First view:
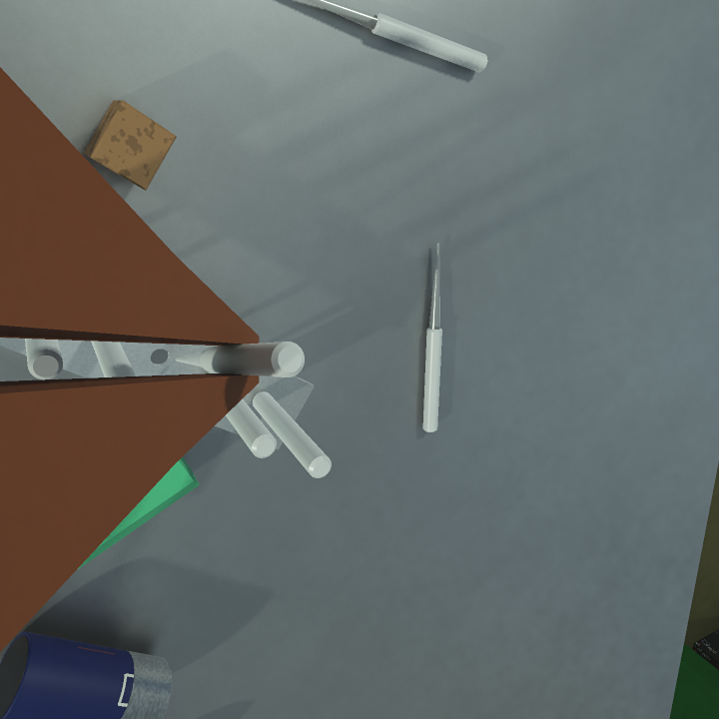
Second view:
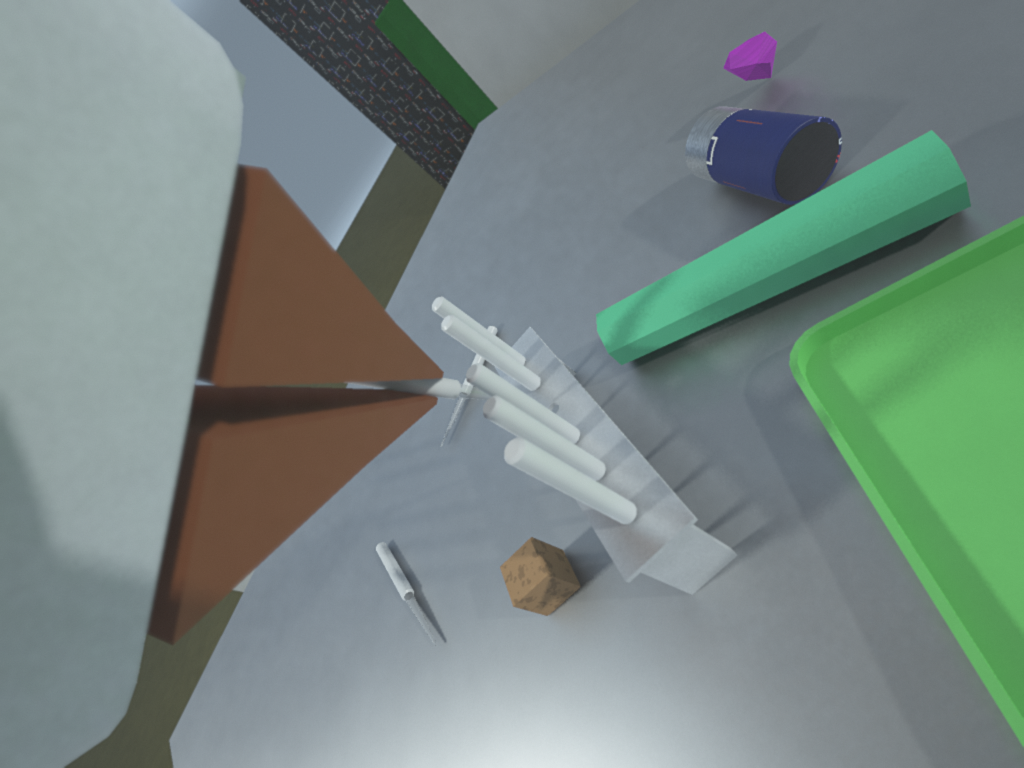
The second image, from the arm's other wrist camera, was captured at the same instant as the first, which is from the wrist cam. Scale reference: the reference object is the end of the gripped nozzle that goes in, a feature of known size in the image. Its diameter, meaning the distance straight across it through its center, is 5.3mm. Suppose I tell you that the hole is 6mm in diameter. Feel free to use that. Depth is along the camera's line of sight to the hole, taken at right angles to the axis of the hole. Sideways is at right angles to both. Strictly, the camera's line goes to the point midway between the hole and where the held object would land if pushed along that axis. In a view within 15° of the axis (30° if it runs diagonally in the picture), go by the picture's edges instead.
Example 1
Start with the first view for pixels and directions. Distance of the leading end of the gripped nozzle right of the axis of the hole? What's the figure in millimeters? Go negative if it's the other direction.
5
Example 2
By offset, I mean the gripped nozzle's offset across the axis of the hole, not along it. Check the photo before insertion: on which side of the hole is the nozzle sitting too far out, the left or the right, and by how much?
The right, 5 mm
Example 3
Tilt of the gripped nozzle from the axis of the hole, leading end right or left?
left
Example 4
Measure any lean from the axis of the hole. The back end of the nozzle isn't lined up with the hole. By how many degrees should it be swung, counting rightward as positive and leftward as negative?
-4°
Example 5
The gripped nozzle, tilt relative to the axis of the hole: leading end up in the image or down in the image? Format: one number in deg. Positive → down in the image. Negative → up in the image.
19
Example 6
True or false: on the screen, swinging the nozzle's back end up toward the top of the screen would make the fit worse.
True
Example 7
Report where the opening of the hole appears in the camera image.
(160, 357)
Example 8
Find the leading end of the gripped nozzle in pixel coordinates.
(177, 359)
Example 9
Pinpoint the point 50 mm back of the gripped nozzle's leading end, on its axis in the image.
(224, 359)
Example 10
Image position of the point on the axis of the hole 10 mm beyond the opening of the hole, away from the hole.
(166, 367)
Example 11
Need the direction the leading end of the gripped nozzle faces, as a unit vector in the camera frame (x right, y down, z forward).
[-0.48, 0.00, 0.87]
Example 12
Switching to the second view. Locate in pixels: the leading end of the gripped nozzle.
(539, 404)
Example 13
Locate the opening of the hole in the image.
(553, 409)
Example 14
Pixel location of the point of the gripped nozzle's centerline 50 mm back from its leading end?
(431, 385)
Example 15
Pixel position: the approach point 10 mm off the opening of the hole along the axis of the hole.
(537, 398)
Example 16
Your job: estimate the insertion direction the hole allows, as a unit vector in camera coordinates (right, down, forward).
[0.68, 0.46, 0.57]
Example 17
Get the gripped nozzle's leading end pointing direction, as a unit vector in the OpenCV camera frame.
[0.80, 0.15, 0.58]
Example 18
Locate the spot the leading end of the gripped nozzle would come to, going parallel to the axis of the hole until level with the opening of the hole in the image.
(546, 408)
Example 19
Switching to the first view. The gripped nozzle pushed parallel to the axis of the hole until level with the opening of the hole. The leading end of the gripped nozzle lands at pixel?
(174, 355)
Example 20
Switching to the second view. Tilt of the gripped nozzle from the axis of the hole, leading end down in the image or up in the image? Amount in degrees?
up, 19°
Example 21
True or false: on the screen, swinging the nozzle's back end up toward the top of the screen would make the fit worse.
False
